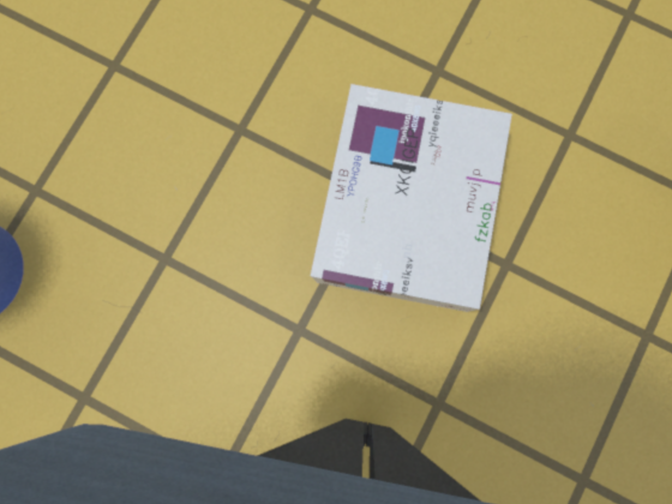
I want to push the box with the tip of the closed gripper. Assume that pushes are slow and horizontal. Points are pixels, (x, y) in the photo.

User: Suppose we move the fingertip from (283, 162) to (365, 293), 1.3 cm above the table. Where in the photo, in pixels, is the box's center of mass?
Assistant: (410, 201)

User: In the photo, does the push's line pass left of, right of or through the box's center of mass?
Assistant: Left of it

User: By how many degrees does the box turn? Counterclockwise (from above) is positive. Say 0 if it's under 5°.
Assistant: 29
